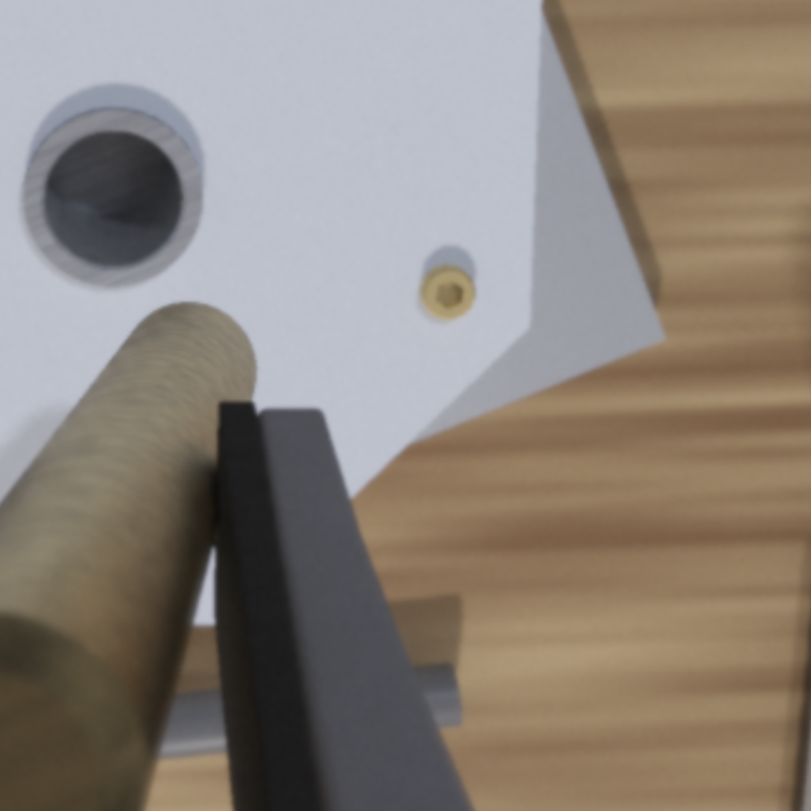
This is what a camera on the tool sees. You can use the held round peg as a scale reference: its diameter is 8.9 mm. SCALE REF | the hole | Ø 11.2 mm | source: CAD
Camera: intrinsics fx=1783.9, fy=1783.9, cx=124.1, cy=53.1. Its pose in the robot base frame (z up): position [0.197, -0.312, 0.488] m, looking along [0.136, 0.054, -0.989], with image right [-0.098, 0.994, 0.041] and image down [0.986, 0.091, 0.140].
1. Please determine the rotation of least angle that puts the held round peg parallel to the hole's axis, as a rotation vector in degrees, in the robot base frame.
[-10, 7, 0]

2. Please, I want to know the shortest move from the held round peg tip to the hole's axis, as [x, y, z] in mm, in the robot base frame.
[-4.6, -4.6, 0.0]

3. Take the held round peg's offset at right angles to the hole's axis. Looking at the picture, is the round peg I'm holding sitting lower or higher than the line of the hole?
lower

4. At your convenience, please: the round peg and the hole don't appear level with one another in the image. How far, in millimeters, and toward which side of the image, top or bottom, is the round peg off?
Toward the bottom, 5.0 mm

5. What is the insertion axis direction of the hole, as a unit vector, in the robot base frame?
[0.00, 0.00, -1.00]

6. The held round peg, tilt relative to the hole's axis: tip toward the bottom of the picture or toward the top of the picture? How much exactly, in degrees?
8° down

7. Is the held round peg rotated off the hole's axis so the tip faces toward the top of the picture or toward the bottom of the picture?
Down

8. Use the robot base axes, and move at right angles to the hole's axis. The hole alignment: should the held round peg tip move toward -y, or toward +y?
-y

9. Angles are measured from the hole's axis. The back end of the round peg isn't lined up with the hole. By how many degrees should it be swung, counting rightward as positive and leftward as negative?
+9°
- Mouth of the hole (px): [113, 199]
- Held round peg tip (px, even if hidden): [190, 366]
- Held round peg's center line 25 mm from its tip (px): [150, 449]
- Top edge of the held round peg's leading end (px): [191, 318]
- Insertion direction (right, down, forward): [-0.04, -0.14, 0.99]

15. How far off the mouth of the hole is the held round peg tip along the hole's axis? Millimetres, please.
Unclear when looking along the axis: roughly 24 to 40 mm. A look from the side would settle it.
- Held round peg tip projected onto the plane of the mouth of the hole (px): [164, 259]
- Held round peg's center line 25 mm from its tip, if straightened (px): [227, 518]
